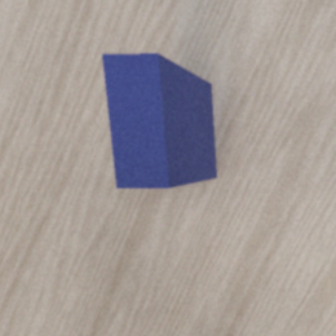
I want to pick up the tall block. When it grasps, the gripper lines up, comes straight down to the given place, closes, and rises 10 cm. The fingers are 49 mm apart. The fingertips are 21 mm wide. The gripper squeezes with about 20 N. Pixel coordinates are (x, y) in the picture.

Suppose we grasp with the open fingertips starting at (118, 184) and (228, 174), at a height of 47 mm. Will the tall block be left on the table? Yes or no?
No
